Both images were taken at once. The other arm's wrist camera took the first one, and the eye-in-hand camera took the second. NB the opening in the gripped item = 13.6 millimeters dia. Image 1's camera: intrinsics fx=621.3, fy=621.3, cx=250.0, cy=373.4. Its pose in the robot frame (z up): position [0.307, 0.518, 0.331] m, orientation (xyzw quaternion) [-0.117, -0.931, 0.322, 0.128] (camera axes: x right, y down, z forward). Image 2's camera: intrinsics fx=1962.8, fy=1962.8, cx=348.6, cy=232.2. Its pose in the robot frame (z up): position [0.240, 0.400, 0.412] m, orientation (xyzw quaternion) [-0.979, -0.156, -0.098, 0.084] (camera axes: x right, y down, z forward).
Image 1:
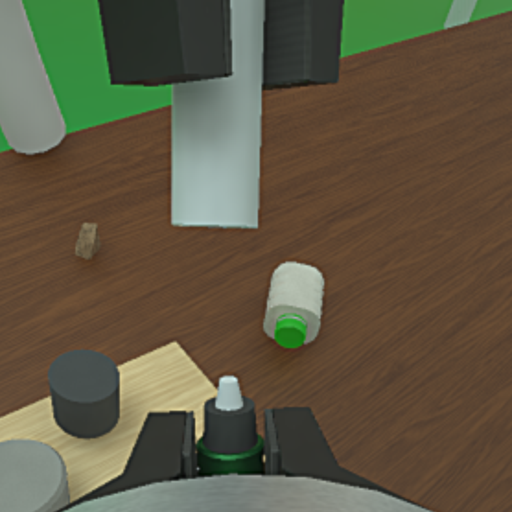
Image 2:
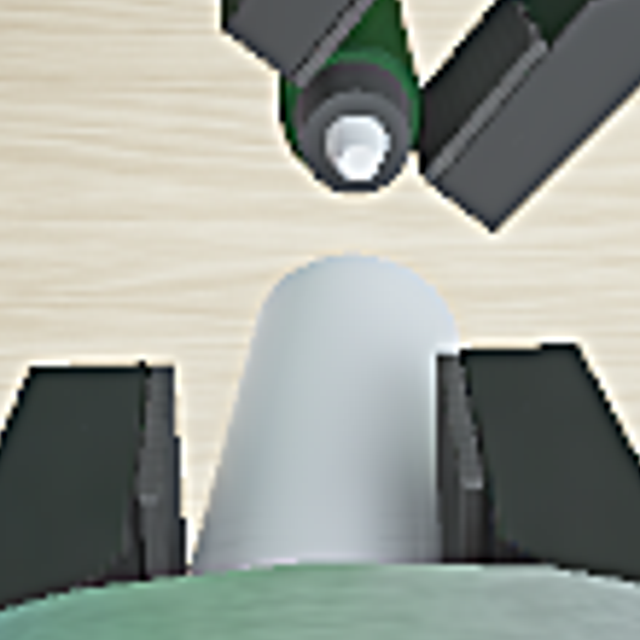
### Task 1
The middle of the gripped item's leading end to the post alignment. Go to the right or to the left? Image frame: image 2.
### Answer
Right
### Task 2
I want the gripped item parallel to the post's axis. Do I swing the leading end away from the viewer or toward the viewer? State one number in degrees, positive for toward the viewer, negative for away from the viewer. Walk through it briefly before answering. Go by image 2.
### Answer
Leading end at x=356, y=344
20 mm back along its center line: x=333, y=478
If it were straight, that would be at x=367, y=460
The difference has a component of 15.7 px away from the viewer
At about 12.11 px/mm, that's 15.7 / 12.11 = 1.3 mm
Its tail end leans asin(1.3 / 20) = 4° that way, so its leading end points toward the viewer
Answer: -4
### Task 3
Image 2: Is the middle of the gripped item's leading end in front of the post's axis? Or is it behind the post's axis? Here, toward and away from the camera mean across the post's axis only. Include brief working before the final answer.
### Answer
Image 2: leading end at x=356, y=344, post at x=358, y=163
Image 1: leading end at x=215, y=226, post at x=228, y=379
Let g be the gap along the axis, d the offset away from image 2's camera, and s the offset to the right in image 2
s ≈ -2.1 mm
In image 2 it looks 14.7 mm out along the axis: 0.34 g + 0.94 d + 0.02 s = 14.7
In image 1 it looks 30.6 mm out along the axis: 0.93 g + 0.26 d - 0.26 s = 30.6
Solving: g = 31.1 mm, d = 4.4 mm
Answer: Behind
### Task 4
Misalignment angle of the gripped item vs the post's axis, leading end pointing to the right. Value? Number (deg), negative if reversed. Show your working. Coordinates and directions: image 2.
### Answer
Leading end at x=356, y=344
20 mm back along its center line: x=333, y=478
If it were straight, that would be at x=367, y=460
The difference has a component of 36.6 px to the left
At about 13.69 px/mm, that's 36.6 / 13.69 = 2.7 mm
Its tail end leans asin(2.7 / 20) = 8° that way, so its leading end points to the right
Answer: +8
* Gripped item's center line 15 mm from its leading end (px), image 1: x=216, y=147
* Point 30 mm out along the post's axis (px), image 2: x=374, y=286
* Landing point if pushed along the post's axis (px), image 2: x=342, y=209
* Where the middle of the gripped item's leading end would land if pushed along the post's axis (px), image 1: x=220, y=372
